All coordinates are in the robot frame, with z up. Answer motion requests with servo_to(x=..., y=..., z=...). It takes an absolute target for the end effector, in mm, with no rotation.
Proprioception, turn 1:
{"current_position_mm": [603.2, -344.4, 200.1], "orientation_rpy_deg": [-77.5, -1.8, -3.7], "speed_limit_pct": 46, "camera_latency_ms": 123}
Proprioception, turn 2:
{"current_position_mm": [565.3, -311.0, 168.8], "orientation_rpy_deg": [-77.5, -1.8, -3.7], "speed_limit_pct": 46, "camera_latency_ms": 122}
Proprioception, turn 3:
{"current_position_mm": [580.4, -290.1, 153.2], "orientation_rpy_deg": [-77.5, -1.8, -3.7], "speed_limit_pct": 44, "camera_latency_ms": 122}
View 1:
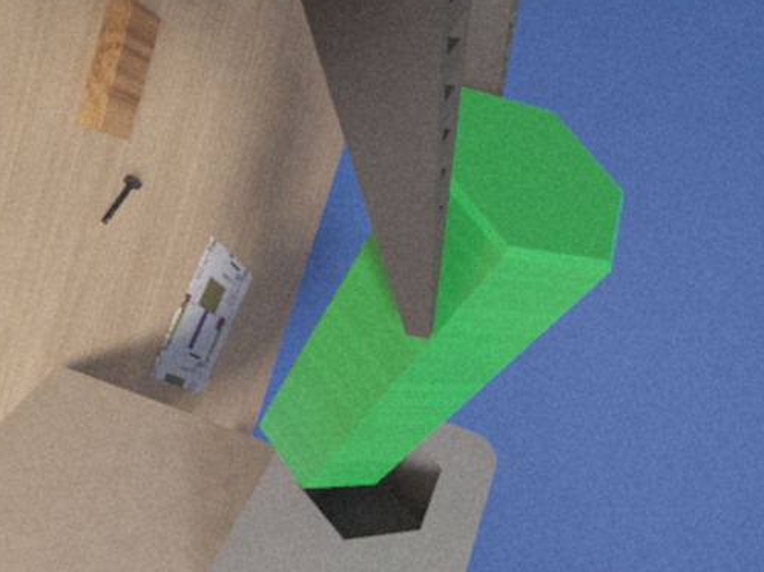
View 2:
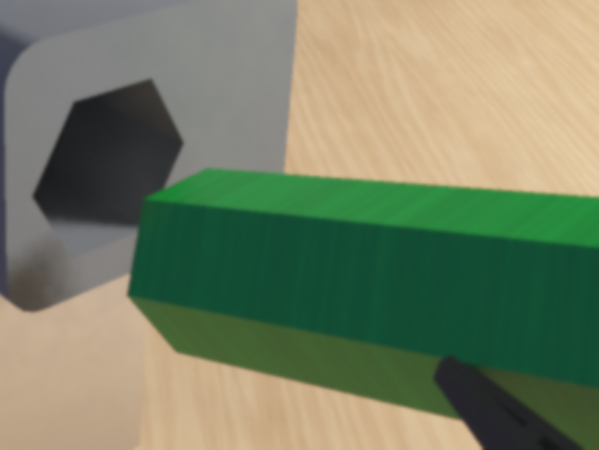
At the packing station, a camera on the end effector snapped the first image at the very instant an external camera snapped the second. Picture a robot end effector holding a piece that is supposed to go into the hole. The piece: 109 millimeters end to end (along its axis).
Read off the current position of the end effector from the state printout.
[580.4, -290.1, 153.2]

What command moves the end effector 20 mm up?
servo_to(x=580.4, y=-290.1, z=173.2)

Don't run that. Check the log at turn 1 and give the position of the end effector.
[603.2, -344.4, 200.1]
